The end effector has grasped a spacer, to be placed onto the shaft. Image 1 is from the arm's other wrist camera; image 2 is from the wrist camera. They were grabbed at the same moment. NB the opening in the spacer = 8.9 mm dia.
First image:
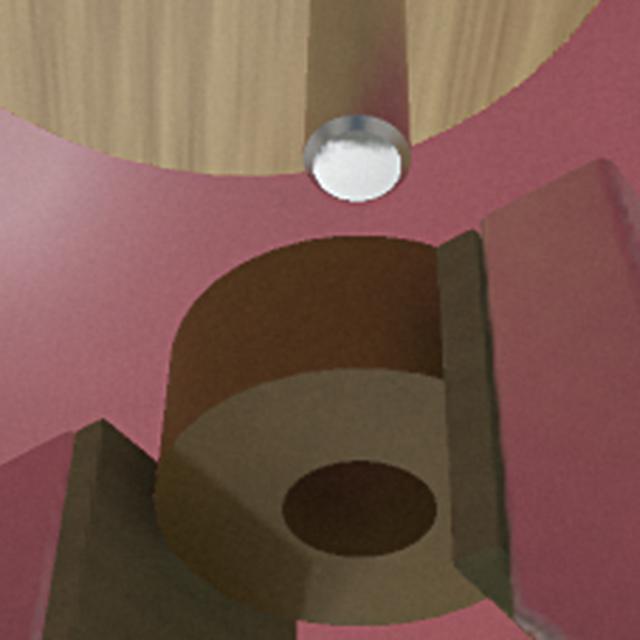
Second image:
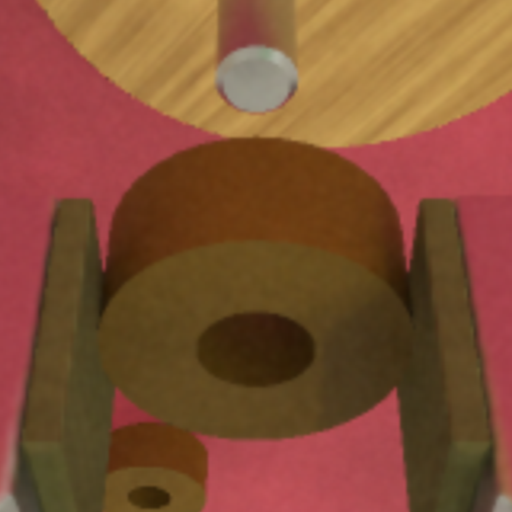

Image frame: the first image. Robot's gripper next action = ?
It's lined up and straight, so slide it straight on.
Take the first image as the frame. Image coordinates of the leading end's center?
[359, 376]
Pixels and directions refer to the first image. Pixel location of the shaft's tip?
[357, 166]
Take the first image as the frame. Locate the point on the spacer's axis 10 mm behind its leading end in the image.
[359, 501]
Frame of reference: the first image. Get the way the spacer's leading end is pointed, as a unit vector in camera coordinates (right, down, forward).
[0.00, -0.76, 0.65]
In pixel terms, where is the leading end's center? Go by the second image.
[255, 246]
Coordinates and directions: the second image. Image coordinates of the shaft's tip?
[256, 85]
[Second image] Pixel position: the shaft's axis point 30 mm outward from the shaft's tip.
[257, 338]
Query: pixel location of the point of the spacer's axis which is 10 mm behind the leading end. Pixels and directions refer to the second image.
[255, 343]
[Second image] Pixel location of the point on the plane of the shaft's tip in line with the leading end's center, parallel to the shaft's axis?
[255, 84]
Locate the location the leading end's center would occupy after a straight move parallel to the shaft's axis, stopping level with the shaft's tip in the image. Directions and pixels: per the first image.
[359, 167]
